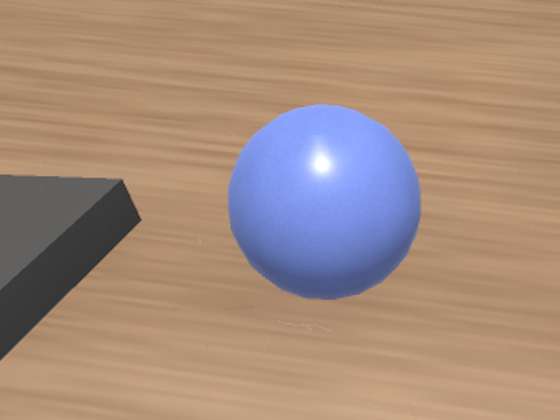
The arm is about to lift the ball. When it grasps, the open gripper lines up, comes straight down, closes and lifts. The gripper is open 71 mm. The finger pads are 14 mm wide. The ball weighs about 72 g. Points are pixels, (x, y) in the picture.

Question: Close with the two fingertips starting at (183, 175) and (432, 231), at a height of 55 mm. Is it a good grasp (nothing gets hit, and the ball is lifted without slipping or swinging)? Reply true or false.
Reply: false
